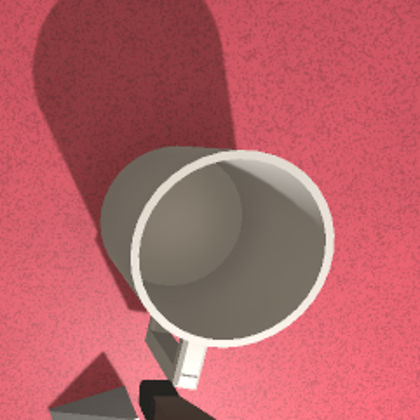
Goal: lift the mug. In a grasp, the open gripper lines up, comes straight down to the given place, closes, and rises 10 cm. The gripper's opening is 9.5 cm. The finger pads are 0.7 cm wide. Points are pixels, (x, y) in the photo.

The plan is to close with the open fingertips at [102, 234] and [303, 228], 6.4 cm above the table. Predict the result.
It's held firmly, and lifts cleanly.
